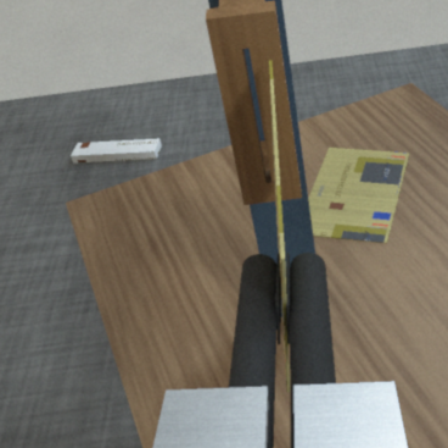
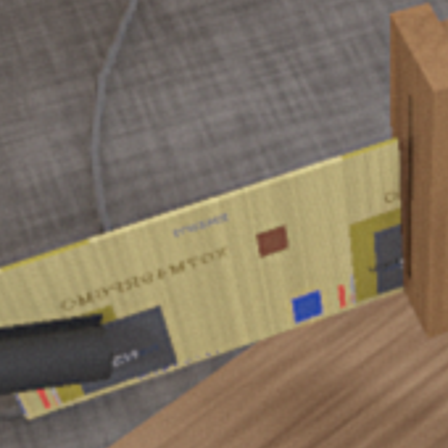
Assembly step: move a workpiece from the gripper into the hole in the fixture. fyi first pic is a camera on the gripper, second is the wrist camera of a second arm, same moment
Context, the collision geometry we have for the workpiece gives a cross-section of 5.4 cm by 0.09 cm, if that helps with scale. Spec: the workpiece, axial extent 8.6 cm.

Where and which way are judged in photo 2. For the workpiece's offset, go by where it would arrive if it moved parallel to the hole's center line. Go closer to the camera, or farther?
Farther.
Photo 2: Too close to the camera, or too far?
Too close.
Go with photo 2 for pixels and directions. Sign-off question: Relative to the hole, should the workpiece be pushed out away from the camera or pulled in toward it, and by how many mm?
Out away from the camera, 2.1 mm
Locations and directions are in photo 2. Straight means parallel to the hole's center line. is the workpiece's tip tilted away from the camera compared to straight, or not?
no
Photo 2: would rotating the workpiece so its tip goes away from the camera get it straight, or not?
yes
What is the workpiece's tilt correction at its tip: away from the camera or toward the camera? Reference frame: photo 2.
The tip needs 3° away from the camera.
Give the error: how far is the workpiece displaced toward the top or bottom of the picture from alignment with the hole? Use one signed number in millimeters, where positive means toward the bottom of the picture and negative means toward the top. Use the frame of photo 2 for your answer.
+4.8 mm
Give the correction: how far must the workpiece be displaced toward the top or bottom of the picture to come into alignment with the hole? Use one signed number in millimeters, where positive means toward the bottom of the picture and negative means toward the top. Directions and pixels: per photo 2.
-4.8 mm
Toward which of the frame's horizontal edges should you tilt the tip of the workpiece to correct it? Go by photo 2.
Toward the bottom edge
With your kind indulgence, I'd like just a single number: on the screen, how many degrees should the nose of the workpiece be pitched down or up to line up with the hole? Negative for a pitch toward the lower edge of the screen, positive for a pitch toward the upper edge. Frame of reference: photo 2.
-2°
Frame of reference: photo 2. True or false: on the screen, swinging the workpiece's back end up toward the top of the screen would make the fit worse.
False
